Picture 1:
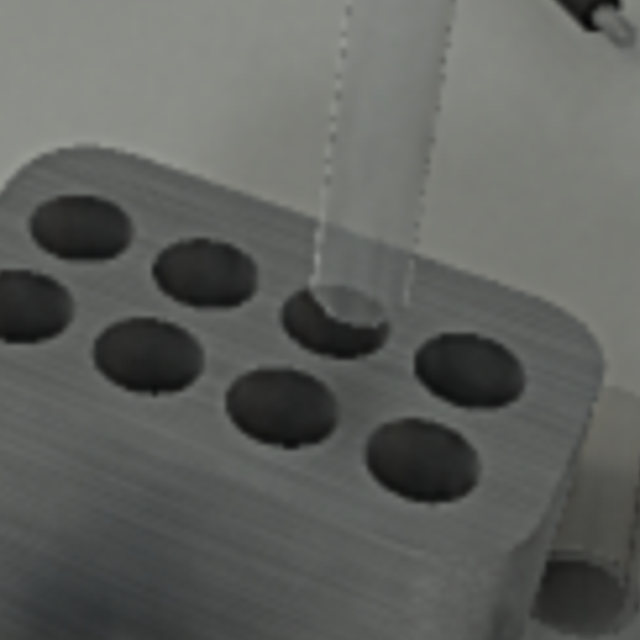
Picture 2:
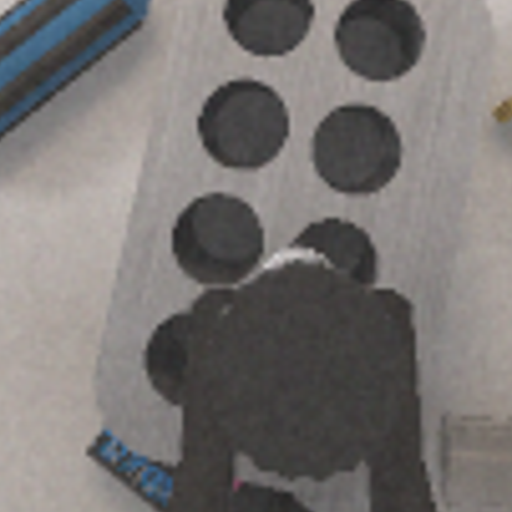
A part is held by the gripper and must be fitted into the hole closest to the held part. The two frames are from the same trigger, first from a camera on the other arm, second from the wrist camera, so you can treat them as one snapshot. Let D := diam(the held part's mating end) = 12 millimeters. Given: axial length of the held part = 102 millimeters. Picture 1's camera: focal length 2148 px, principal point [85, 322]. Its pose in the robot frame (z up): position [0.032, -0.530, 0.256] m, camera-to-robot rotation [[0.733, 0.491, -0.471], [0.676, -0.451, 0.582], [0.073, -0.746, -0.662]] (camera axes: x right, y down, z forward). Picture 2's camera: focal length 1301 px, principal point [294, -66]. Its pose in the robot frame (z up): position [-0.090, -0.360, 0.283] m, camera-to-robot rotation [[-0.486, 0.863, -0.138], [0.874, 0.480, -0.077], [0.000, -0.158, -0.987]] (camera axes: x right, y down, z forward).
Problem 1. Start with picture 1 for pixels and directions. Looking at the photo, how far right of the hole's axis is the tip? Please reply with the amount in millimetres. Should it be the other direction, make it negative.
2.3

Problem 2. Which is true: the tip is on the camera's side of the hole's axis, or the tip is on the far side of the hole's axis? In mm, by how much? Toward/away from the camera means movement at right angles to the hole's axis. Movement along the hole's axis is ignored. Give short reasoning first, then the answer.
Tip at [359, 296], hole at [335, 321]
Gap along the axis ≈ 9.4 mm
Pushed straight in, it lands at [347, 352]
Its miss has a component of 28.2 px towards the camera
Scale that way ≈ 5.1 px/mm
Offset = 28.2 / 5.1 = 5.5 mm
Answer: 5.5 mm to the camera's side

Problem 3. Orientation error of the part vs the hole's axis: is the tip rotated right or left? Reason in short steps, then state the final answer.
Tip at [359, 296]
30 mm back along its center line: [387, 97]
If it were straight, that would be at [399, 100]
The difference has a component of 12.7 px left
At about 8.68 px/mm, that's 12.7 / 8.68 = 1.5 mm
Its rear end leans asin(1.5 / 30) = 3° that way, so its tip points right
Answer: Right
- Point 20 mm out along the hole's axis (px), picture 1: [360, 200]
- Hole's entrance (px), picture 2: [332, 265]
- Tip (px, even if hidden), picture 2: [297, 288]
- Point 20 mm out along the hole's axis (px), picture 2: [336, 279]
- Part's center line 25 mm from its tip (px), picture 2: [298, 299]
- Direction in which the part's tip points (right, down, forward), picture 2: [0.00, 0.21, 0.98]
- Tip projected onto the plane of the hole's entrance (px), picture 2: [297, 281]
